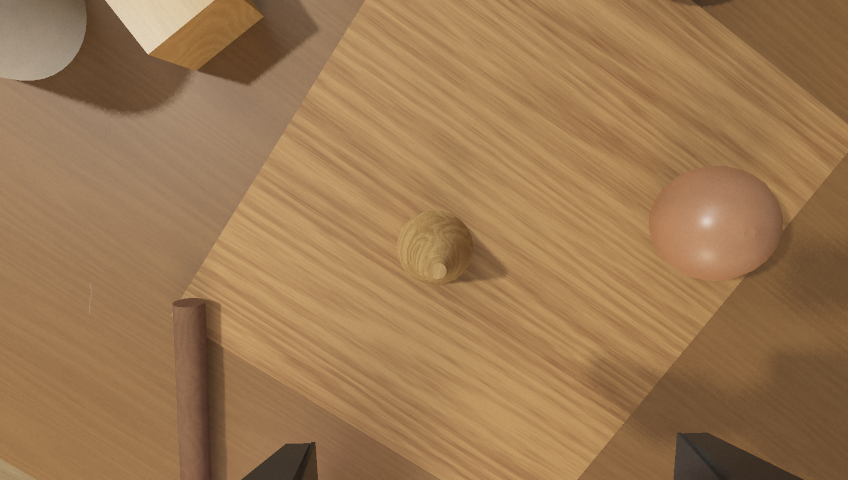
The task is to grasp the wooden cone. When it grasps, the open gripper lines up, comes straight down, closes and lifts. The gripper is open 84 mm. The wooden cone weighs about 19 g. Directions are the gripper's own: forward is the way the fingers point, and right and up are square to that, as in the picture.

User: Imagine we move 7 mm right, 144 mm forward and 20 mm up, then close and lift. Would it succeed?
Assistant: Yes.
